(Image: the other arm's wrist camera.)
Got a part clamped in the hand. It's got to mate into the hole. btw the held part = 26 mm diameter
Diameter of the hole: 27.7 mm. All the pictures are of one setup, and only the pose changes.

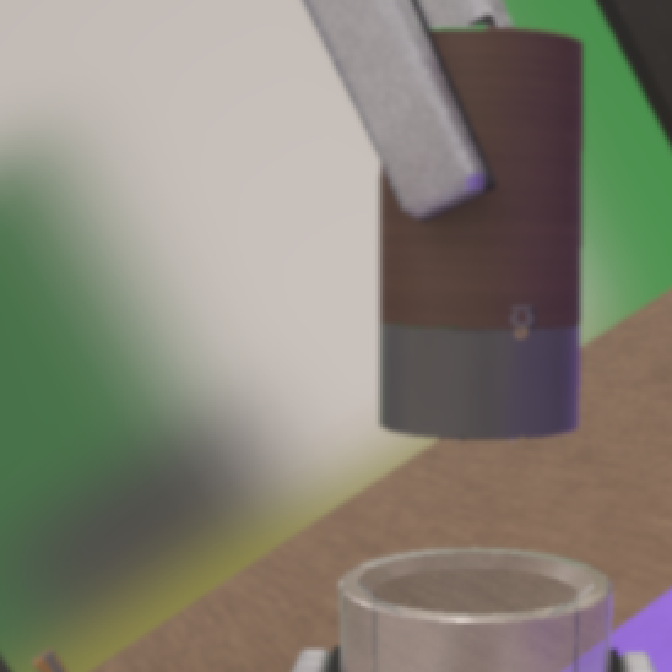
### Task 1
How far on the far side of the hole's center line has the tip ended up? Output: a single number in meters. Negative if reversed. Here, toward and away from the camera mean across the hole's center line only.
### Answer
-0.0001
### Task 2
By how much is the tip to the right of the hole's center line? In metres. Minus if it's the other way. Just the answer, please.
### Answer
0.0002
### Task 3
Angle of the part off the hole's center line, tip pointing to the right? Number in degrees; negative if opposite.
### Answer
0
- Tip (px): (478,426)
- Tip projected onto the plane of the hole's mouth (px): (477,580)
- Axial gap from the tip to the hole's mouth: 0.0207 m

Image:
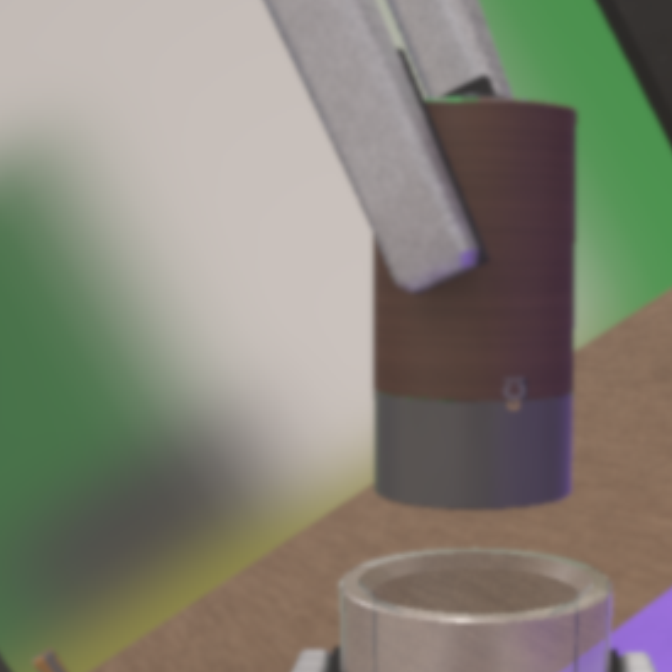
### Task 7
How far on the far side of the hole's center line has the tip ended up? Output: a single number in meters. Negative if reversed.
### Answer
0.0002
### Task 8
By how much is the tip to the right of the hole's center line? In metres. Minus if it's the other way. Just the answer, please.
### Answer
-0.0006
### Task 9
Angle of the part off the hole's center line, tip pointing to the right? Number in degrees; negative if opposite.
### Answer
0
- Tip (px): (472,491)
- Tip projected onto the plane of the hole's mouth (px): (471,579)
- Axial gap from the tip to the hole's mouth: 0.0120 m

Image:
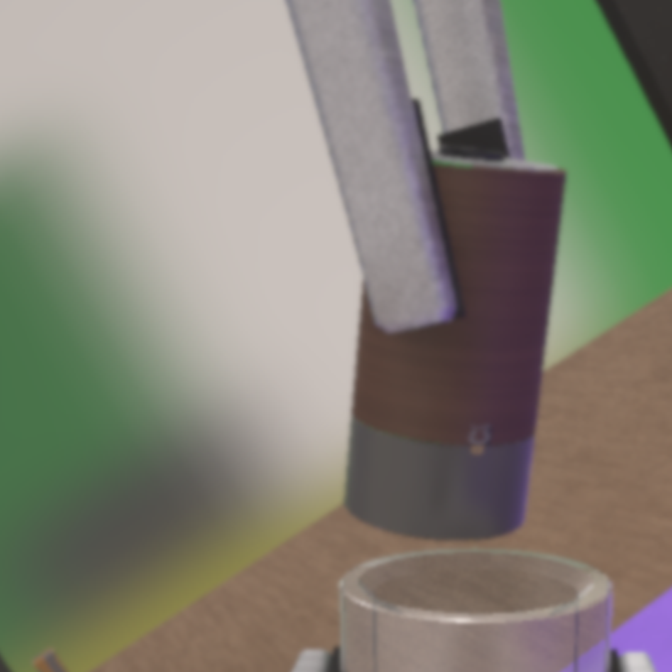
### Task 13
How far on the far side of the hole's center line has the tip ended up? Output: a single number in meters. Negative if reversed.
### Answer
0.0140
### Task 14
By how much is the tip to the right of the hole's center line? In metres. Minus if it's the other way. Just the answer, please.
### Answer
-0.0058
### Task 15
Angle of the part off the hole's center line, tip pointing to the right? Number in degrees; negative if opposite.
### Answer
-6
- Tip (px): (434,510)
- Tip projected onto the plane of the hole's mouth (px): (433,554)
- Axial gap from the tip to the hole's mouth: 0.0065 m
